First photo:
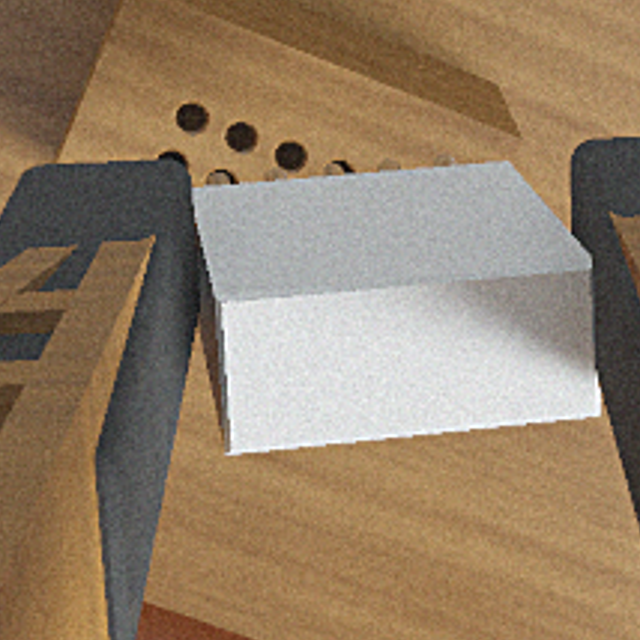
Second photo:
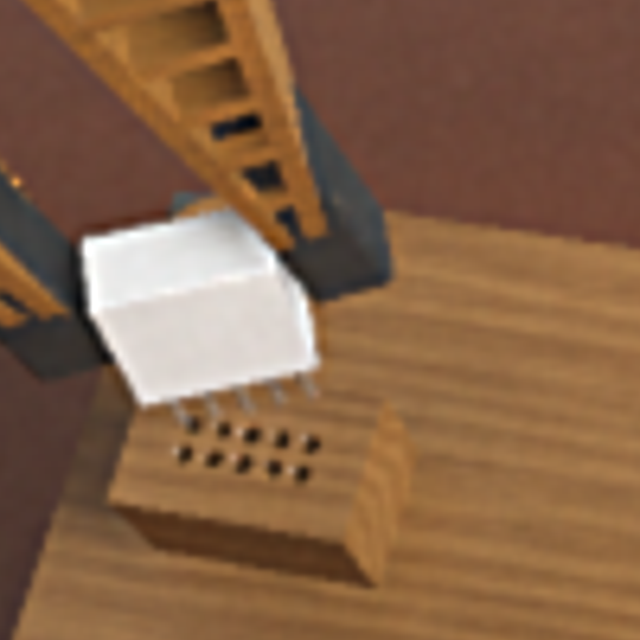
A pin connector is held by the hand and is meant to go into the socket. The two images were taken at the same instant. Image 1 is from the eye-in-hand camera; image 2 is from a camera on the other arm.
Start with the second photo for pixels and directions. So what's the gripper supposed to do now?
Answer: Tilt the pin connector's rear end 5° to the left and 3° toward the bottom of the picture, pivoting on its tip. Twist it 26° clockwise, as seen from its rear end. Shift the pin connector 3 mm to the left and 2 mm toward the bottom of the picture. Then slide it straight in.
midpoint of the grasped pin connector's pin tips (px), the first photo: (333, 200)
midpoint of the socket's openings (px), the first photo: (279, 180)
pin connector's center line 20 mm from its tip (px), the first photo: (379, 294)
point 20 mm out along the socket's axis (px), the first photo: (283, 276)
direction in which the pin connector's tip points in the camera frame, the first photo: [-0.17, -0.19, 0.97]
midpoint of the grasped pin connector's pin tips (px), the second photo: (244, 393)
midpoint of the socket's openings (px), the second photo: (245, 449)
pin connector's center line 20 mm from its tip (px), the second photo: (202, 306)
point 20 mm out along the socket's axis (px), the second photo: (188, 377)
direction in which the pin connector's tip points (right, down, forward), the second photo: [0.06, 0.43, 0.90]
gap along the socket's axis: 10 mm
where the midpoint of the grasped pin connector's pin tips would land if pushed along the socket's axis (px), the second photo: (272, 429)
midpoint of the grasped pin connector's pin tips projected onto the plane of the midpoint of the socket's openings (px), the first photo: (328, 156)
